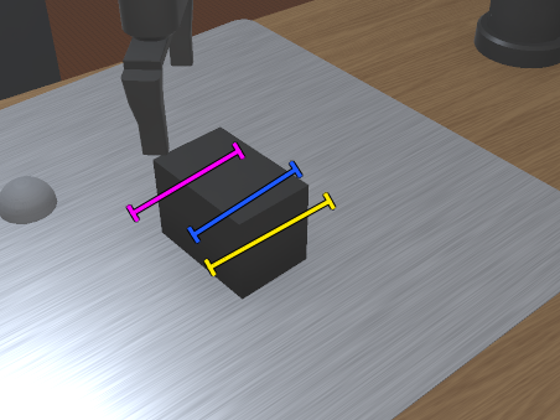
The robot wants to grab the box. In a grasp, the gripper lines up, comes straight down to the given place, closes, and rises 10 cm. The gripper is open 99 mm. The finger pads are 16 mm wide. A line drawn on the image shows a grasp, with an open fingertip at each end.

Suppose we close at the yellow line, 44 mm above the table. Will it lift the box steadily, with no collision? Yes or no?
Yes
